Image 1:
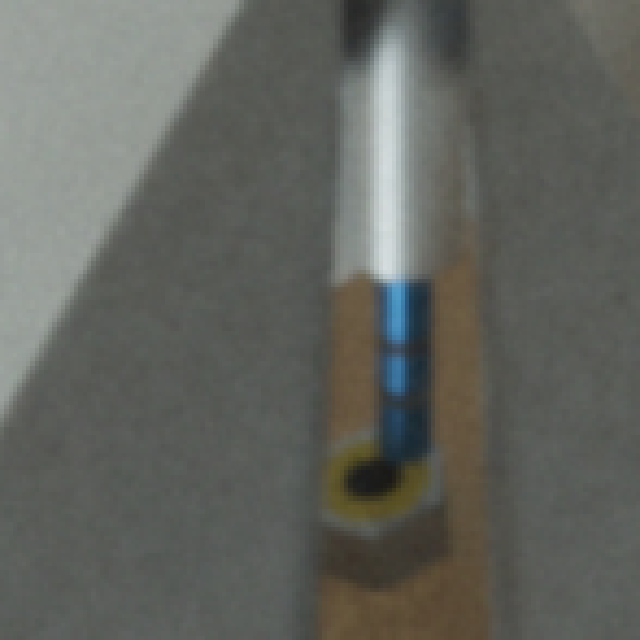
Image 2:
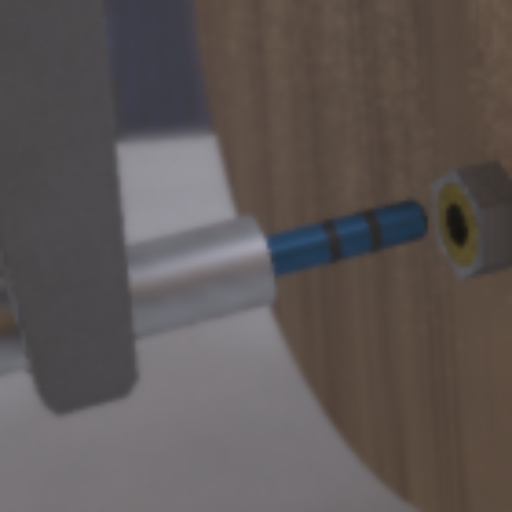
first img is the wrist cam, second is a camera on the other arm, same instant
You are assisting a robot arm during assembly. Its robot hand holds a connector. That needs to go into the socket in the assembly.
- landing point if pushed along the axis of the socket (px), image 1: (408, 481)
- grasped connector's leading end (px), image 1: (404, 454)
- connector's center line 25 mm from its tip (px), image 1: (404, 74)
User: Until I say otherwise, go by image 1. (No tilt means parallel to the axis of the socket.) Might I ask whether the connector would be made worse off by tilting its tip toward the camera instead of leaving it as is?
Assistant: Yes
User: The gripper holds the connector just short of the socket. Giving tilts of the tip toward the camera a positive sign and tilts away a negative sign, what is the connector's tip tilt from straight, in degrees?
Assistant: +4°
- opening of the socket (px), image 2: (457, 224)
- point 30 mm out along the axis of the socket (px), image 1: (310, 51)
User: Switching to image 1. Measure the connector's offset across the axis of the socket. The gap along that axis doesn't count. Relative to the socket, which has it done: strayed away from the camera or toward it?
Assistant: toward
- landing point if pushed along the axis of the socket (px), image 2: (444, 212)
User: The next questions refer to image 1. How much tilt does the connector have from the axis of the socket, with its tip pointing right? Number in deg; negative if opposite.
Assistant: -7
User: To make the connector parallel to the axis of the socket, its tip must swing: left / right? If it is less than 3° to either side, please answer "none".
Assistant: right
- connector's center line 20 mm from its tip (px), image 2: (187, 278)
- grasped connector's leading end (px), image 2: (423, 217)
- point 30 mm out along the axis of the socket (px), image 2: (104, 300)
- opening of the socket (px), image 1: (372, 479)
